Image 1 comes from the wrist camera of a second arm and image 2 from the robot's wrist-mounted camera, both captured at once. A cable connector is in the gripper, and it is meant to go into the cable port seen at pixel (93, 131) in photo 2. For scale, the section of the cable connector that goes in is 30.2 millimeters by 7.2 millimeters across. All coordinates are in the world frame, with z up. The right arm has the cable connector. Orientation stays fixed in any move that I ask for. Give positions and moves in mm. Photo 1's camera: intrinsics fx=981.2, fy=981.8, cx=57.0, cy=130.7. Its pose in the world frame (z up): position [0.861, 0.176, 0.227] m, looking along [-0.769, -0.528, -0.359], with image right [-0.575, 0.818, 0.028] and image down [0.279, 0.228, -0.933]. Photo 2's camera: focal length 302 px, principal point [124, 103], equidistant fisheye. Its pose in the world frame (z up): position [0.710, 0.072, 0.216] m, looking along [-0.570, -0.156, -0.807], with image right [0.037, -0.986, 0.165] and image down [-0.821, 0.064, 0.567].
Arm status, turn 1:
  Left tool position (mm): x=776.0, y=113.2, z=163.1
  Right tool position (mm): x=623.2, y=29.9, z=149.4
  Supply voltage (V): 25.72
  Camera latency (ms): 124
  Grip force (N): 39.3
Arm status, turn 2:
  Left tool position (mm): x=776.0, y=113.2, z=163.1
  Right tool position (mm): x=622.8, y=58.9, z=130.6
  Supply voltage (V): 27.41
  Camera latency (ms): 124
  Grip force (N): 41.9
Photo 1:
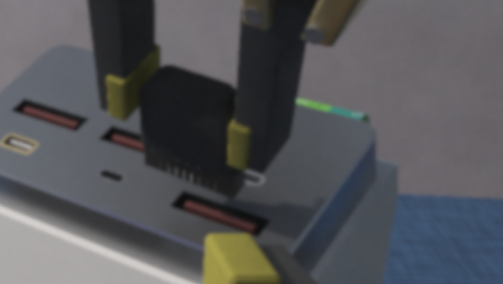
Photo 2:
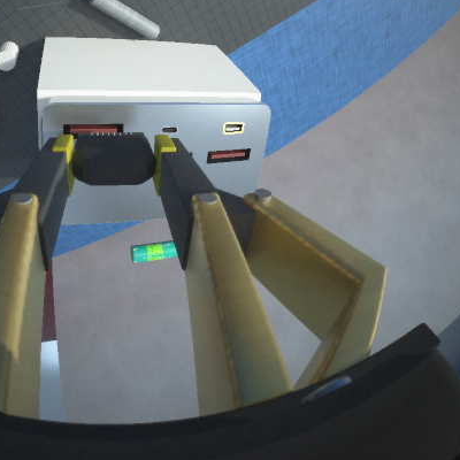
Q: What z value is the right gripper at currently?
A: 130.6

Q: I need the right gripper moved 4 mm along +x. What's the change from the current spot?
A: x=4.0, y=0.0, z=0.0

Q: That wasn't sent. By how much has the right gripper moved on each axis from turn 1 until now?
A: x=-0.4, y=29.0, z=-18.8
